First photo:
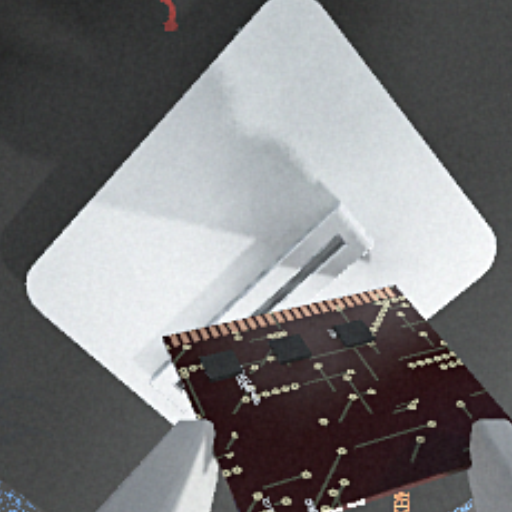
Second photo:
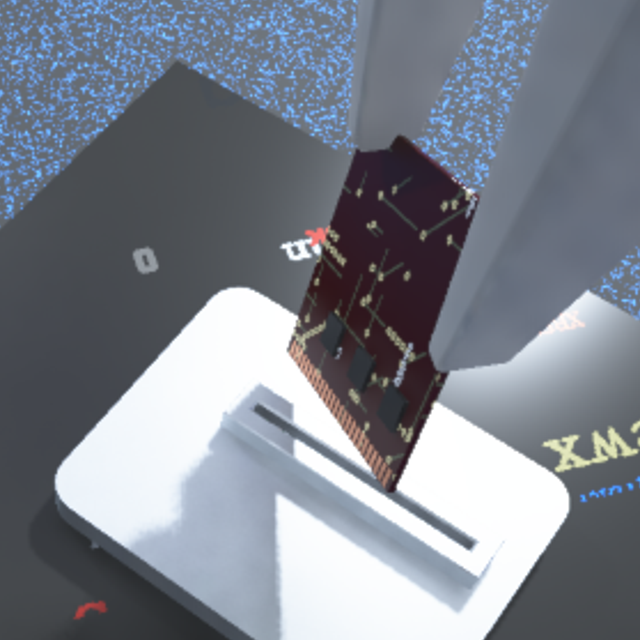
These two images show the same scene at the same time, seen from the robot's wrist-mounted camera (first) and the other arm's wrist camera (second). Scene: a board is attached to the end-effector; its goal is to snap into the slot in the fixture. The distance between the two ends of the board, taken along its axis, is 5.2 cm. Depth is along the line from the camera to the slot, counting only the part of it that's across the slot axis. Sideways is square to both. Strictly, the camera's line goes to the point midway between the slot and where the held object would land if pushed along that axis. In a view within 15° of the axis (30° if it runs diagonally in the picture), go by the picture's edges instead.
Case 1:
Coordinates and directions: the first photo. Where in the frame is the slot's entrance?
(254, 318)
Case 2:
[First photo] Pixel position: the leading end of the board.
(285, 311)
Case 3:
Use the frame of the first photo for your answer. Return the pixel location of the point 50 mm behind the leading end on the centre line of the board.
(396, 481)
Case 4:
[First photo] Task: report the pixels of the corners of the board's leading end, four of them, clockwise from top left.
(165, 335), (392, 285), (391, 291), (166, 341)
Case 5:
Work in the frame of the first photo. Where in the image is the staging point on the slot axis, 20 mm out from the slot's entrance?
(245, 354)
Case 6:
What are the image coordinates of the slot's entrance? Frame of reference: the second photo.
(361, 473)
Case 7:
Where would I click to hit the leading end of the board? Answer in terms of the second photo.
(335, 416)
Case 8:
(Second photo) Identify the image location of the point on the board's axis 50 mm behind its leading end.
(431, 172)
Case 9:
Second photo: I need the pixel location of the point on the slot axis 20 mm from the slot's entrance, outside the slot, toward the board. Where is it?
(385, 422)
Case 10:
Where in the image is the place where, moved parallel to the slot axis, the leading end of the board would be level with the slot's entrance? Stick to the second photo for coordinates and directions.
(323, 444)
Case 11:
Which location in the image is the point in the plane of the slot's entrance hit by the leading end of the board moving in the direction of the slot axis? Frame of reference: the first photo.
(288, 293)
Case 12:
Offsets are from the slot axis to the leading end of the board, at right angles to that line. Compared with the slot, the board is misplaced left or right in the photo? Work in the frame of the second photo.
Left
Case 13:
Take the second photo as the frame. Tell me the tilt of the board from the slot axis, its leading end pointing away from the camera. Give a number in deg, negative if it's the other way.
-29.8
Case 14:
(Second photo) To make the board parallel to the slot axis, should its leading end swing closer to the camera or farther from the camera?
Farther
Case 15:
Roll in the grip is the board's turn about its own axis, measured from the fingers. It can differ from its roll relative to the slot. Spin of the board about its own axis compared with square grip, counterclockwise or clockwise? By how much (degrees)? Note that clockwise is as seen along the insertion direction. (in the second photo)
Clockwise, 3.8 degrees
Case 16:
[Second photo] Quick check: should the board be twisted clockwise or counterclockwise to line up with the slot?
counterclockwise
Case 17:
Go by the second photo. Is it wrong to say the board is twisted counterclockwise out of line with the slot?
Yes
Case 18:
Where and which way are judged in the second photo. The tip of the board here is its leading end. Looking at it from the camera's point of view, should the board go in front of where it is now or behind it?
front
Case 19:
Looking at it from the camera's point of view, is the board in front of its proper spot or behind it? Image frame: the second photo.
behind
